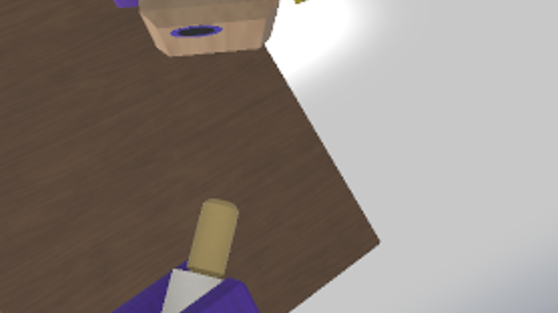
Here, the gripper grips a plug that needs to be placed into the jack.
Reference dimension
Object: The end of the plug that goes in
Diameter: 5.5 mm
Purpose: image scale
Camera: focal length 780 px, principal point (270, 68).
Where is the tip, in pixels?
(222, 202)

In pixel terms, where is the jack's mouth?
(196, 31)

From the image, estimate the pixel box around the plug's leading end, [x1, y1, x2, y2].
[209, 198, 234, 205]

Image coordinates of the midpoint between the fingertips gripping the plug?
(230, 298)

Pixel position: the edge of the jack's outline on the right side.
(215, 29)

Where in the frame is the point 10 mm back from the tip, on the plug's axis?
(205, 269)

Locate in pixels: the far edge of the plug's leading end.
(221, 203)

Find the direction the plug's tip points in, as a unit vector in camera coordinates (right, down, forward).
[0.22, -0.92, 0.31]

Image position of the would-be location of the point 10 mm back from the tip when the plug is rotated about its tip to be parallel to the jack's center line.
(228, 270)

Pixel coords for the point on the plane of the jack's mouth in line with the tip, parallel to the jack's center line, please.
(206, 32)

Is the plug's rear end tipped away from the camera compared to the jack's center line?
no

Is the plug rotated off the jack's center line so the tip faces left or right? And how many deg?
19.5 degrees right

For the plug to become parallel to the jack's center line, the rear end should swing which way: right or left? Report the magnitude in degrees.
19.5 degrees right

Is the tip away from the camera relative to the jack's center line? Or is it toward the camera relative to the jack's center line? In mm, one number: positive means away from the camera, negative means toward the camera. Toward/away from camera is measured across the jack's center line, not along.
2
